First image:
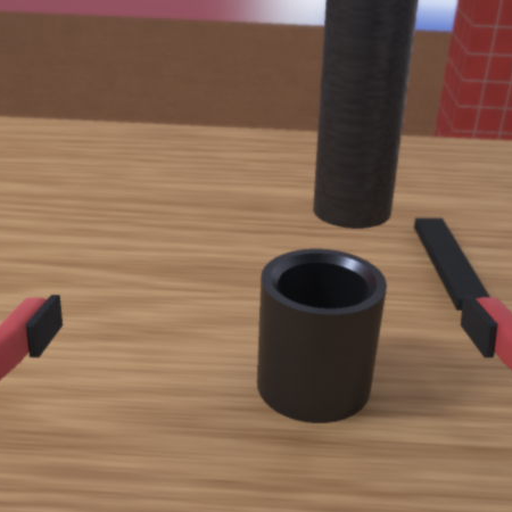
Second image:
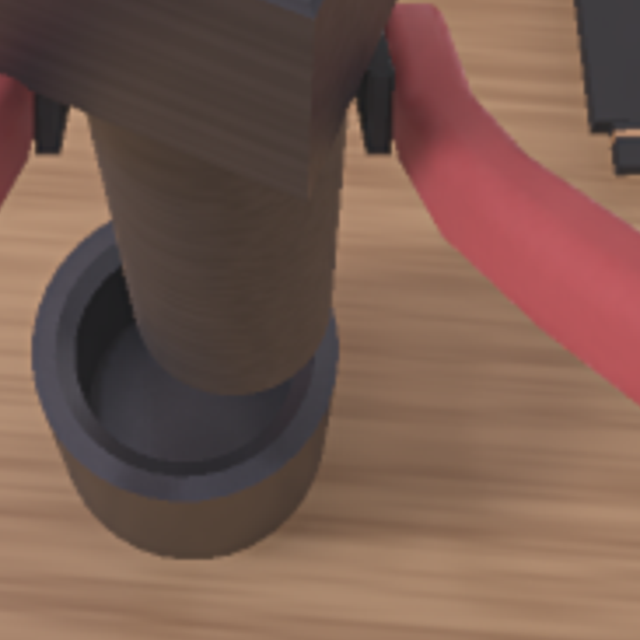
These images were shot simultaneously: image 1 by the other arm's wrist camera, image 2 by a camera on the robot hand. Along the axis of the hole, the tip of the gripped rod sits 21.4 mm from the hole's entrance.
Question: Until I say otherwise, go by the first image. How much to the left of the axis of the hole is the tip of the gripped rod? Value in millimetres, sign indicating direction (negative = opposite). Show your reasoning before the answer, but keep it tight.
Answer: Lower end at [351, 210], hole at [323, 279]
Gap along the axis ≈ 21.4 mm
Pushed straight in, it lands at [343, 281]
Its miss has a component of 20.3 px right
Scale that way ≈ 3.66 px/mm
Offset = 20.3 / 3.66 = 5.5 mm
Answer: -5.5
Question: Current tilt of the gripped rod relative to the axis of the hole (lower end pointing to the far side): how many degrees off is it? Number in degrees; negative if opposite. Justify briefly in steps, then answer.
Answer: Lower end at [351, 210]
30 mm back along its center line: [362, 94]
If it were straight, that would be at [365, 94]
The difference has a component of 0.0 px to the far side
At about 1.28 px/mm, that's 0.0 / 1.28 = 0.0 mm
Its top leans asin(0.0 / 30) = 0° that way
Answer: 0
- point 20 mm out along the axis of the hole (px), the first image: [329, 213]
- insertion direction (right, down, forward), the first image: [-0.03, 0.83, 0.55]
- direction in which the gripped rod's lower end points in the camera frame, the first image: [-0.02, 0.83, 0.55]
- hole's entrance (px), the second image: [184, 345]
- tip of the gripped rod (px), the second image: [232, 297]
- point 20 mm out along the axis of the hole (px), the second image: [179, 291]
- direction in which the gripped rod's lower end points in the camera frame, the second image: [0.03, 0.44, 0.90]
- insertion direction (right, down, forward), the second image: [0.01, 0.43, 0.90]
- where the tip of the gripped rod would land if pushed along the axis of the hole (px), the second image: [233, 355]
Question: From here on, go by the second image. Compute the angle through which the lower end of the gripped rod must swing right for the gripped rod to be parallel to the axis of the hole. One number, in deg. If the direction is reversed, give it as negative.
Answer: -1
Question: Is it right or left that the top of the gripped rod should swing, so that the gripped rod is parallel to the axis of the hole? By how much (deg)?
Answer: 1 degree right
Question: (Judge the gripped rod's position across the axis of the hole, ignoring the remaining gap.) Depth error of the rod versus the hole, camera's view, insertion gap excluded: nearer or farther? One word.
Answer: nearer
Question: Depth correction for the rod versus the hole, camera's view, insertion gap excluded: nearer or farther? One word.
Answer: farther
